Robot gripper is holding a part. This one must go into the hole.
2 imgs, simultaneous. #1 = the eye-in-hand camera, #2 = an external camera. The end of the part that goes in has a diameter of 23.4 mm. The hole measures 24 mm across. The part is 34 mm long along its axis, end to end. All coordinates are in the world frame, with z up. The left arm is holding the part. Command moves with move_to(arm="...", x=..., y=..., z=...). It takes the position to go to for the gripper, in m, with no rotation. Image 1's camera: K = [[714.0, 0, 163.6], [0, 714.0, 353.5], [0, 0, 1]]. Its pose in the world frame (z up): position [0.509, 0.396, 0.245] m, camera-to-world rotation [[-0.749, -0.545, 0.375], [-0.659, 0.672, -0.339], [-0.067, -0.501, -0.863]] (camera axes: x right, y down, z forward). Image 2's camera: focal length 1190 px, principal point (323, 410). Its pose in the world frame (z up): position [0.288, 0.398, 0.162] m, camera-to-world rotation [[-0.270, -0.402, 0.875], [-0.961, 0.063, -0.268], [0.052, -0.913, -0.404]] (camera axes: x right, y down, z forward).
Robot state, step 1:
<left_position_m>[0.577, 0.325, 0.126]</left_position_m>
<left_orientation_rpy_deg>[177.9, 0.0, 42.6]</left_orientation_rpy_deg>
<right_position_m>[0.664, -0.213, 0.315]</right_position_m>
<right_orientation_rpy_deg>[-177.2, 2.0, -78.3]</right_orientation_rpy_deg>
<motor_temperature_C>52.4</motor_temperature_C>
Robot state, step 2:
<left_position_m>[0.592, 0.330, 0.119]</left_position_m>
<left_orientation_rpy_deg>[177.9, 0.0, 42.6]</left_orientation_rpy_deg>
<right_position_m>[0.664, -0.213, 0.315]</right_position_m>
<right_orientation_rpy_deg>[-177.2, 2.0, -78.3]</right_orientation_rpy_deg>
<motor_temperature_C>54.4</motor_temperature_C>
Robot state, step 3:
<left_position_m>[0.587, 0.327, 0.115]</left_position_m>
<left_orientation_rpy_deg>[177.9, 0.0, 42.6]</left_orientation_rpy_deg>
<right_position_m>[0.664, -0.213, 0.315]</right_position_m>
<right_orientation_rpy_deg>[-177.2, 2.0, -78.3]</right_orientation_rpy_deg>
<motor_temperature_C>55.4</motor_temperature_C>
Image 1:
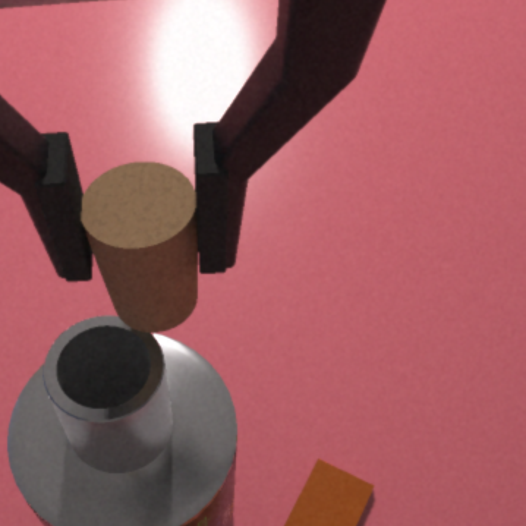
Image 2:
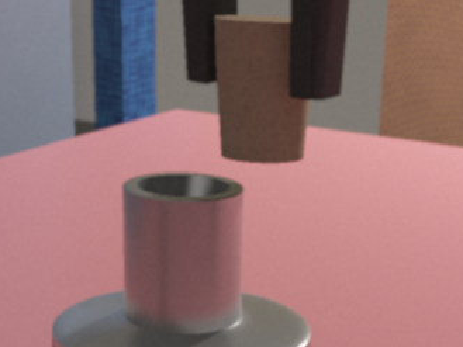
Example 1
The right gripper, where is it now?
[0.664, -0.213, 0.315]

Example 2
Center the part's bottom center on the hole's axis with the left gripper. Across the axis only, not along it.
move_to(arm="left", x=0.587, y=0.347, z=0.115)

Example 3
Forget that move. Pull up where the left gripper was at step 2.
[0.592, 0.330, 0.119]
